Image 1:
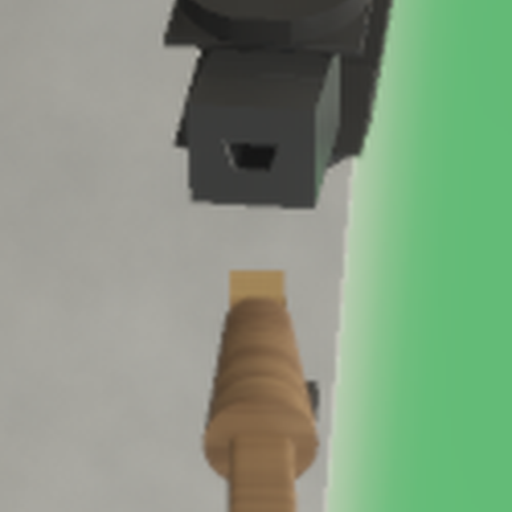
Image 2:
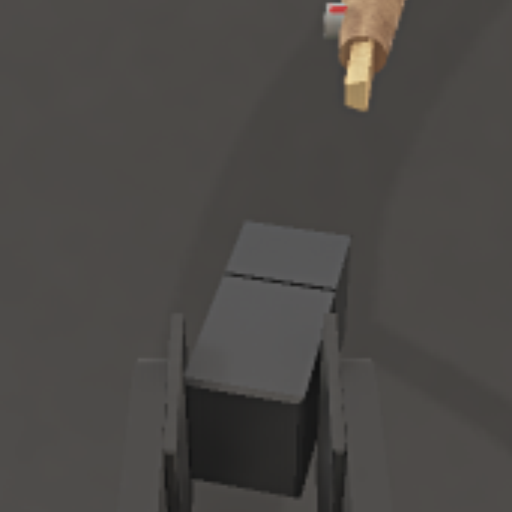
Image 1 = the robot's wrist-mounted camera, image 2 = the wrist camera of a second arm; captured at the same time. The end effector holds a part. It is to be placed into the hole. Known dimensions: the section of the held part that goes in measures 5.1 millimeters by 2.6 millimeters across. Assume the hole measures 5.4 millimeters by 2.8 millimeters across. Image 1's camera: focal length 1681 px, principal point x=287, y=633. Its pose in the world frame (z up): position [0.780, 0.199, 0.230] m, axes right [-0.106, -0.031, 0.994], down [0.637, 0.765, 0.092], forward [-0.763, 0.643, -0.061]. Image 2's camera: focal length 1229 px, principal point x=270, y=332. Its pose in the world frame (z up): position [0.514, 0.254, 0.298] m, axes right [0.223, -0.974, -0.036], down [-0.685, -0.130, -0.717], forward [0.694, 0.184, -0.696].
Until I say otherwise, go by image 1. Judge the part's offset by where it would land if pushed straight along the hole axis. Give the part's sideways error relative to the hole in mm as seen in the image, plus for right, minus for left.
+4.6 mm
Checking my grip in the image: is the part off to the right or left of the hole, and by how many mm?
Right, 4.6 mm
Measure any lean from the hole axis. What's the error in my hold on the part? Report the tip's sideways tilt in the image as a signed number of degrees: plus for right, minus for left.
-10°
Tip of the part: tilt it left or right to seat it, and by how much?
Right by 10°
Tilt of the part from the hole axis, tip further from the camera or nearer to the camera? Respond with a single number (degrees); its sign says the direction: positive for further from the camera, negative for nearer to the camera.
-1
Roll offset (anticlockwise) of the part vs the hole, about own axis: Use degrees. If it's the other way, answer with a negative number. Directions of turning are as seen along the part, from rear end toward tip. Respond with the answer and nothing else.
-2
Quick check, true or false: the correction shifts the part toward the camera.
False
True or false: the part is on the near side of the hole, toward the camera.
True
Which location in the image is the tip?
x=257, y=281
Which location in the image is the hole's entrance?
x=251, y=157
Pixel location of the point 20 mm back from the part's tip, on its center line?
x=259, y=406
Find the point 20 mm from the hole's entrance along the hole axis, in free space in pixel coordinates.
x=220, y=242
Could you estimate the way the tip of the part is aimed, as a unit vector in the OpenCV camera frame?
[-0.02, -0.69, 0.73]
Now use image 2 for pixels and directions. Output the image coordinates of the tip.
x=355, y=95
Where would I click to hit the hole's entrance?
x=296, y=280
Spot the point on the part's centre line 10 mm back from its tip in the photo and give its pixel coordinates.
x=365, y=42
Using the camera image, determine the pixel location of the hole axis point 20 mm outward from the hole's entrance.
x=331, y=173
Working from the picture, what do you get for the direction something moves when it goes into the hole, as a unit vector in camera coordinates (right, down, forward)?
[-0.22, 0.66, -0.72]
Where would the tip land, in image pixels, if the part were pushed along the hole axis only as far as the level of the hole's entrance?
x=307, y=243
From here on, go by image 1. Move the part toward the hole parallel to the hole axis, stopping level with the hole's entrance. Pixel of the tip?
x=298, y=151
